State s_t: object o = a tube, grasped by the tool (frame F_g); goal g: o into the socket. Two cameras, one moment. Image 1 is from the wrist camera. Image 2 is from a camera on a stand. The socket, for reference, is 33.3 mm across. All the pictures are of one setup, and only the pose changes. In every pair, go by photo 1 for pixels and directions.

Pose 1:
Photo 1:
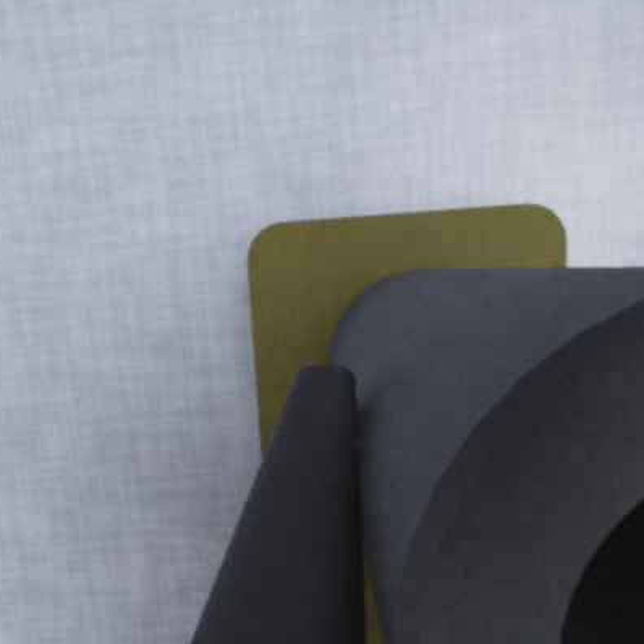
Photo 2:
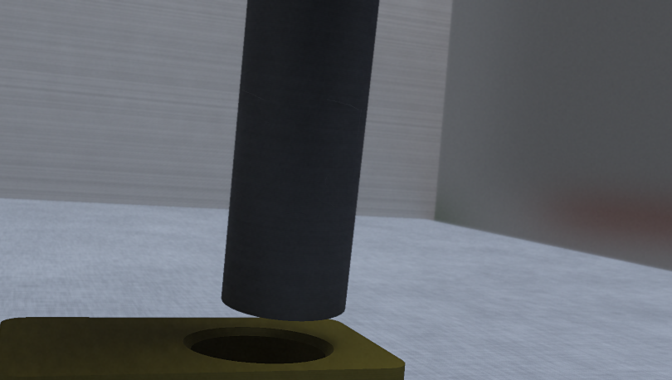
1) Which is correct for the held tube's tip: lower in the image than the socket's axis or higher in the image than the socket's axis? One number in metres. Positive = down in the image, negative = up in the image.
-0.0058
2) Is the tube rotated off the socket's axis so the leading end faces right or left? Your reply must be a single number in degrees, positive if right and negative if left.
-6
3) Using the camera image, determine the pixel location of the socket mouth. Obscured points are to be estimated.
[426, 391]
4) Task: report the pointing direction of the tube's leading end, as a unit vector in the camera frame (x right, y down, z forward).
[0.02, -0.22, 0.98]
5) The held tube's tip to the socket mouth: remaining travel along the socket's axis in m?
0.0103 m

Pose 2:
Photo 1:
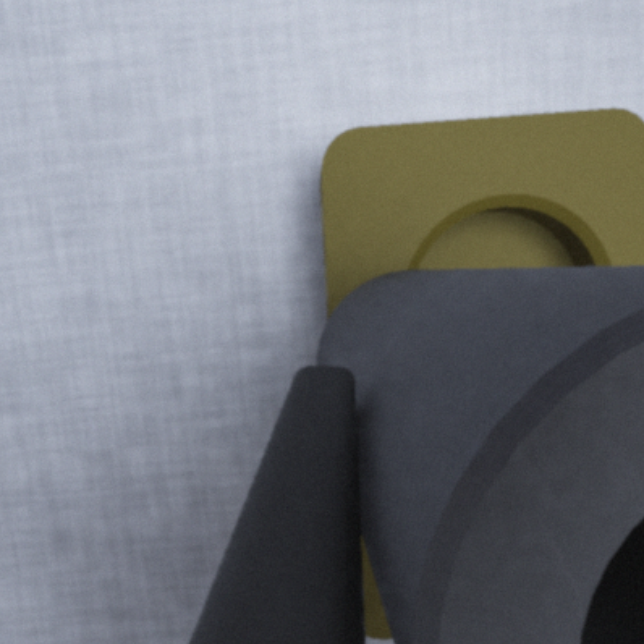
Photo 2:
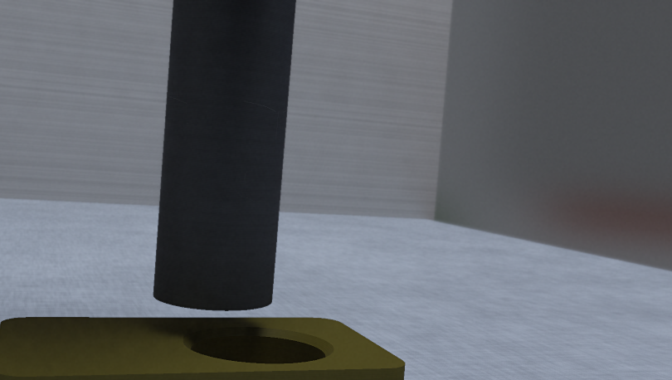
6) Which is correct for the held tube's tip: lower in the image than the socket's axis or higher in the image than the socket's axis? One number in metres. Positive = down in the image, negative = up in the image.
0.0095
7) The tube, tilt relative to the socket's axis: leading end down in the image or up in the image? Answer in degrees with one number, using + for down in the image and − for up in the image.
0
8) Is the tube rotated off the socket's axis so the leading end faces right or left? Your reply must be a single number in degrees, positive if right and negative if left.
-1
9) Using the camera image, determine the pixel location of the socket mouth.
[507, 306]
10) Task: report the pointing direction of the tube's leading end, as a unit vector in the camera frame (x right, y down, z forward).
[0.00, -0.21, 0.98]
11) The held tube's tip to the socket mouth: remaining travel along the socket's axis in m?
0.0080 m
